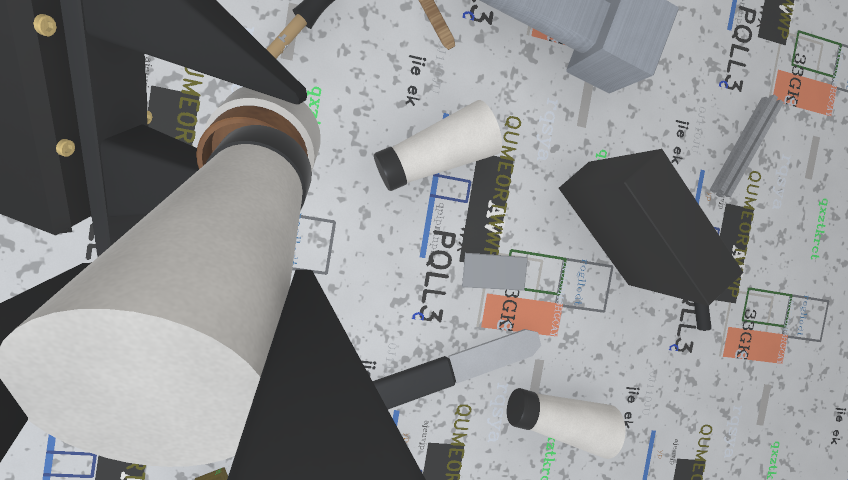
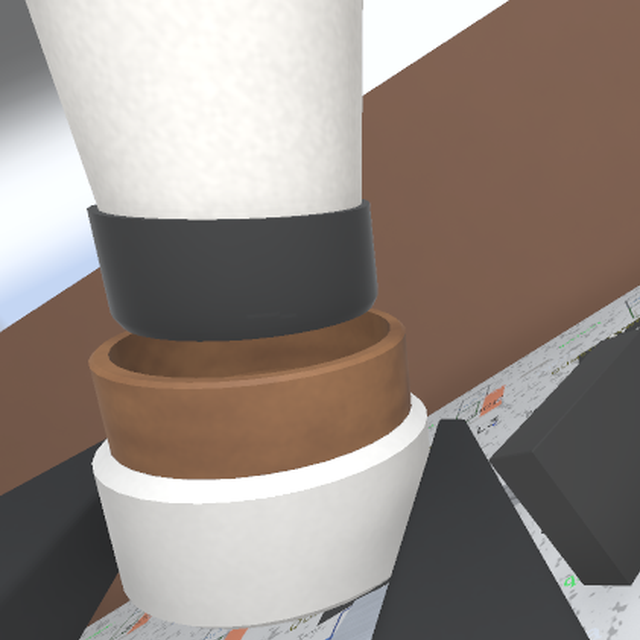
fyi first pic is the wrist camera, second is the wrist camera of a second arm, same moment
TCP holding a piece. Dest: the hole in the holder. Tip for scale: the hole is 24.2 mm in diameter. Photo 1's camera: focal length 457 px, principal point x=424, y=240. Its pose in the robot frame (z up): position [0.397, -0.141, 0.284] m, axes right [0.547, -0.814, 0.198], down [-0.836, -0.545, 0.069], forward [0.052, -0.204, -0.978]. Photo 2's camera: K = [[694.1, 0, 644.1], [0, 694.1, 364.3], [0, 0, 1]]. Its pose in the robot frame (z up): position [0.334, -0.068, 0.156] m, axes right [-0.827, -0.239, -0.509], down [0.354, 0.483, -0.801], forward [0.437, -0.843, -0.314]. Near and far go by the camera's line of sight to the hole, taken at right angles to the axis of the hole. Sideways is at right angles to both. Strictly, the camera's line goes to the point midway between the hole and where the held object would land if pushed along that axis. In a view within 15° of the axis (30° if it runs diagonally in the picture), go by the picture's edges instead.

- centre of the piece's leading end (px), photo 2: x=256, y=308
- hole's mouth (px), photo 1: x=250, y=167
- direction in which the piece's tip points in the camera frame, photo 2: [-0.03, 0.94, 0.33]
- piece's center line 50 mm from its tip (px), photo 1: x=195, y=299
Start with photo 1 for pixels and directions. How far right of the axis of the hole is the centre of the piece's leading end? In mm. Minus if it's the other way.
3
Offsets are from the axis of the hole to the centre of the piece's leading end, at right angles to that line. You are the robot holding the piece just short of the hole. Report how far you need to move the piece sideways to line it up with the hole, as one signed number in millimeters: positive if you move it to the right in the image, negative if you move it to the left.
-3 mm
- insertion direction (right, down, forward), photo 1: [-0.04, -0.58, 0.81]
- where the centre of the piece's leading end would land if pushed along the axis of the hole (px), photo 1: x=267, y=164
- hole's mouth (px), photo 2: x=260, y=335
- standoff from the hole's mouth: 2 mm
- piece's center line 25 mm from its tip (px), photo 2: x=214, y=44
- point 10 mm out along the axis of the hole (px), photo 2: x=244, y=233
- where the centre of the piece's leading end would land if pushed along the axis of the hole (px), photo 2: x=258, y=323
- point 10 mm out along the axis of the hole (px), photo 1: x=239, y=185
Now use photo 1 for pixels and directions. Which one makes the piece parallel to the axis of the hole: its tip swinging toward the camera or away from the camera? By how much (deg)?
0°
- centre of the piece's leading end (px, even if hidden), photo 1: x=265, y=167
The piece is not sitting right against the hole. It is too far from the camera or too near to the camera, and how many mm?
Too near to the camera, by 3 mm.
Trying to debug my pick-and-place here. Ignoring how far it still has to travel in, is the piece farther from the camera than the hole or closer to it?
Closer
